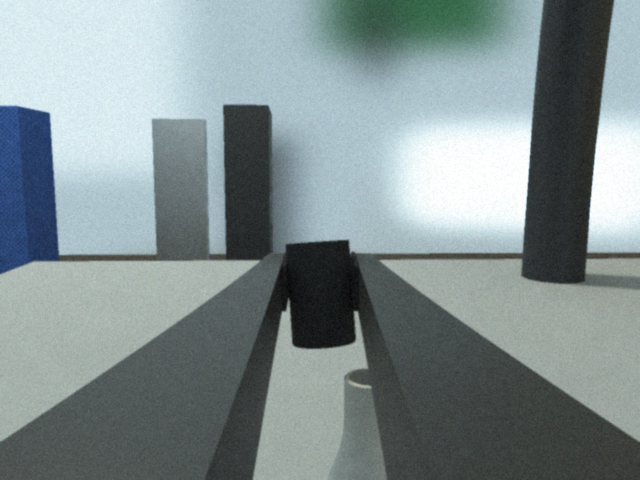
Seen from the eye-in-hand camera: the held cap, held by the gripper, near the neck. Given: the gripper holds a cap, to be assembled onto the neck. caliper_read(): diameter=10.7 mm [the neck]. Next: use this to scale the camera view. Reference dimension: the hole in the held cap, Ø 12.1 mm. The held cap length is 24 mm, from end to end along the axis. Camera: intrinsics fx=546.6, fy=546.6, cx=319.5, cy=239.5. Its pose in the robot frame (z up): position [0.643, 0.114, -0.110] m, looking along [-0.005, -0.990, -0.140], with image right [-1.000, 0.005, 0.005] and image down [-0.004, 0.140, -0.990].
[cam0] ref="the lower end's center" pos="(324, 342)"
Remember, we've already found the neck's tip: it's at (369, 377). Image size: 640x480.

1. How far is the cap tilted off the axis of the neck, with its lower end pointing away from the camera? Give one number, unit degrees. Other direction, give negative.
-8.6
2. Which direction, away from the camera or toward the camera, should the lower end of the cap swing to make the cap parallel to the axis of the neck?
Away
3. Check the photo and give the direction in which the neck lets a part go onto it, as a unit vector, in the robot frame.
[0.00, 0.00, -1.00]
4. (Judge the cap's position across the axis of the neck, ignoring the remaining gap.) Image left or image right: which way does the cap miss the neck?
Image left
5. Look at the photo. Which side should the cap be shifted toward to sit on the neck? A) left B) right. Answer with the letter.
B
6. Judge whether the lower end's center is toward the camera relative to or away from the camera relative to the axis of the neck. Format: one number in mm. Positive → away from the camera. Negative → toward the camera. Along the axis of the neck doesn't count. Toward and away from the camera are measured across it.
15
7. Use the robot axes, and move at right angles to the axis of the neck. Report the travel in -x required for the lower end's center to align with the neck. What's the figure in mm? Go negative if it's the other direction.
9
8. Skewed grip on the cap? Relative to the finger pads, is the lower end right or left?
Right
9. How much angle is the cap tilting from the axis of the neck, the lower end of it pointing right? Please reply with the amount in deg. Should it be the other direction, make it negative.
4.7
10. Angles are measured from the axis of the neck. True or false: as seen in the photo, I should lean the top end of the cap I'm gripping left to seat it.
False
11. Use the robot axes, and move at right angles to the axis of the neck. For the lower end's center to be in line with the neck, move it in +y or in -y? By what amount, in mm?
15 mm +y
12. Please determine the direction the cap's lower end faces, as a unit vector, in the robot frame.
[-0.07, 0.15, -0.99]
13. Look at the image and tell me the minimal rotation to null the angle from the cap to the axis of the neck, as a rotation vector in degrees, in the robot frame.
[-9, -4, 0]
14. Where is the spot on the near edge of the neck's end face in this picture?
(370, 387)
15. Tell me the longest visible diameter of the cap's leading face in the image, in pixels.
64
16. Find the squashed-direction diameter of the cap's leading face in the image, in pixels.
11
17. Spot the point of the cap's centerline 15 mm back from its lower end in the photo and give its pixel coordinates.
(319, 280)
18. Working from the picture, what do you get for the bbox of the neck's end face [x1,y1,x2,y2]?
[344, 368, 394, 387]
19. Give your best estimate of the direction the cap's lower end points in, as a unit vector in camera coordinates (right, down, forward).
[0.07, 1.00, -0.01]
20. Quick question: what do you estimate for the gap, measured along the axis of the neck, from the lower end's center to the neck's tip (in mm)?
3
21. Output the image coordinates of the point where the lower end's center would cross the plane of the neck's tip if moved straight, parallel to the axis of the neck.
(324, 352)
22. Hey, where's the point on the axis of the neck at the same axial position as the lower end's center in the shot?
(369, 366)
